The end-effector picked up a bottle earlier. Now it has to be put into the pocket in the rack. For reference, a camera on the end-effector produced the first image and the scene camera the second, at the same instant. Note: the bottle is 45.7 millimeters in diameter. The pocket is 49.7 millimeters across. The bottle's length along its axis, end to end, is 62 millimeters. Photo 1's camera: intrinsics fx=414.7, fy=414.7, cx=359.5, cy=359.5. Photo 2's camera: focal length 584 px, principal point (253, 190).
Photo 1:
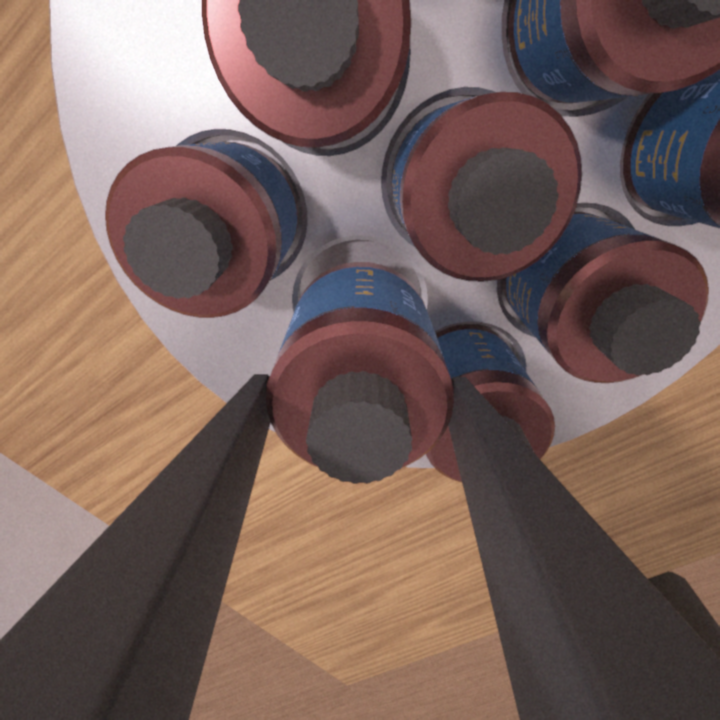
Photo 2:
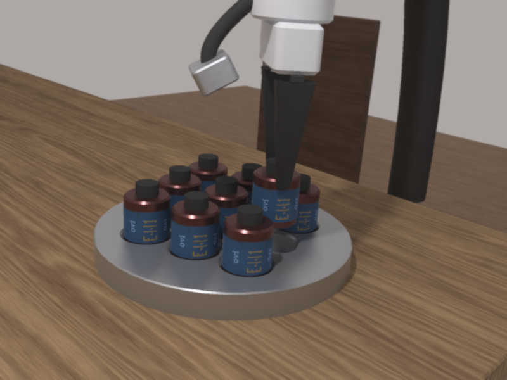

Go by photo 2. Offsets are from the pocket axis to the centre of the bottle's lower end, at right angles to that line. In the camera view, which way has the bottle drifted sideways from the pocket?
To the left
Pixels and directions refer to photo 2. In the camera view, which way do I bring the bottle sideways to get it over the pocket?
To the right
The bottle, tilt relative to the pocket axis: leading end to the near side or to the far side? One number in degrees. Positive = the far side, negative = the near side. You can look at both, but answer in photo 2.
0
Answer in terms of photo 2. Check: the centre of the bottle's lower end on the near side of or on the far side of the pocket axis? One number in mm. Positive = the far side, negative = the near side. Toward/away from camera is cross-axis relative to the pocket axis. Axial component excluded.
0.2
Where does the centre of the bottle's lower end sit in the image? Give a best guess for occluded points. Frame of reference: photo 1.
(360, 325)
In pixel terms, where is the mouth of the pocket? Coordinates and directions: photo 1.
(359, 304)
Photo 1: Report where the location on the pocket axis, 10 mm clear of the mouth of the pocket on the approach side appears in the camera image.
(359, 314)
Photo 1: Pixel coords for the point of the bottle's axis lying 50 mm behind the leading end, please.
(359, 411)
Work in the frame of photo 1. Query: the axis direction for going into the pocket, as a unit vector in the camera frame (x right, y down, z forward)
[0.00, -0.49, 0.87]
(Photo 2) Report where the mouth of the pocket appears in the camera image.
(272, 241)
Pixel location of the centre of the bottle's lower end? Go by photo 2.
(273, 220)
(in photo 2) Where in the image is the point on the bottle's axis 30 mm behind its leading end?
(275, 192)
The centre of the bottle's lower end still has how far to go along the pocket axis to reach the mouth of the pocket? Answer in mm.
23.1 mm
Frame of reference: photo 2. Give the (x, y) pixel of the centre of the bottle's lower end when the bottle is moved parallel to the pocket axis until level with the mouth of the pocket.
(271, 241)
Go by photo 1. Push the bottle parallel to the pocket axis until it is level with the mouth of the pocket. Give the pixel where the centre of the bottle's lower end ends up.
(361, 301)
